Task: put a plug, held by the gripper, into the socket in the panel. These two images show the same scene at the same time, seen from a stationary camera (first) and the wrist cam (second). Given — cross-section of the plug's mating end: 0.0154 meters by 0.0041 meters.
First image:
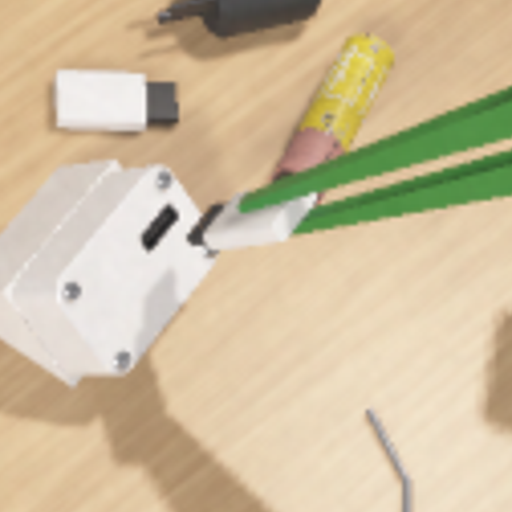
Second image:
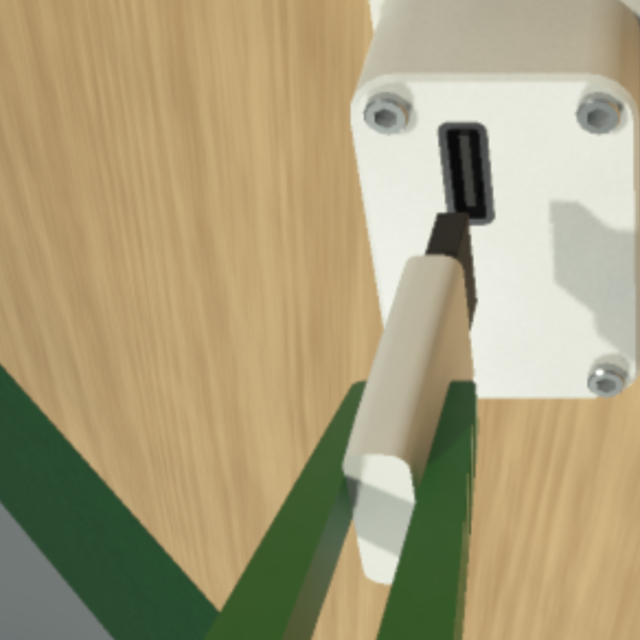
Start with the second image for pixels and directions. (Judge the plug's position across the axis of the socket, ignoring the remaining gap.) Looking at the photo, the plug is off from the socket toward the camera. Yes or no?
Yes
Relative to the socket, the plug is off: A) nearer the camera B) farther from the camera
A
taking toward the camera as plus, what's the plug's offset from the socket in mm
+1 mm
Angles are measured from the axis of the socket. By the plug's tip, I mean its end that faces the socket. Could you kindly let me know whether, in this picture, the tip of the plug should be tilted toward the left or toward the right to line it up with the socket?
The tip should be tilted toward the left.
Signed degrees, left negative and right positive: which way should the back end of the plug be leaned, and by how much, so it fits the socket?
+3°
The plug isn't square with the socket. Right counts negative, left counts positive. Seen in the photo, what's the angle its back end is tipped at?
3°
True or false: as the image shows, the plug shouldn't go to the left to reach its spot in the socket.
False
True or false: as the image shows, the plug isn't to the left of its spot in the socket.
True
